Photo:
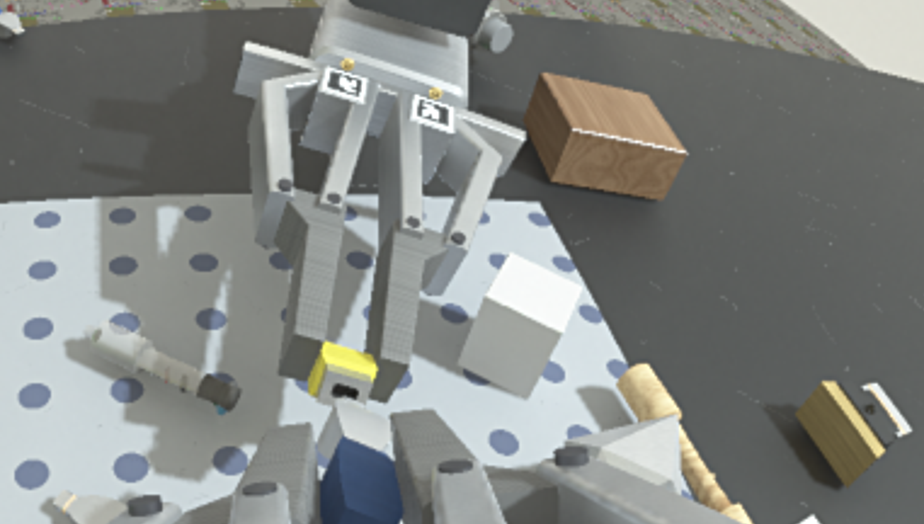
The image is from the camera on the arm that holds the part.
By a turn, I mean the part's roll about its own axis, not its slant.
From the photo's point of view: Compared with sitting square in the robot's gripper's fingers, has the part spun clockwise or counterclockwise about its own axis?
clockwise

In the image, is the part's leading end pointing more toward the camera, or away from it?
away

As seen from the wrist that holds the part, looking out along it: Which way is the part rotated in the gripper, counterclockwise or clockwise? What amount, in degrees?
clockwise, 31 degrees

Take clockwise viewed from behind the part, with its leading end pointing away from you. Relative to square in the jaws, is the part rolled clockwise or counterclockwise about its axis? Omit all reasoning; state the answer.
clockwise
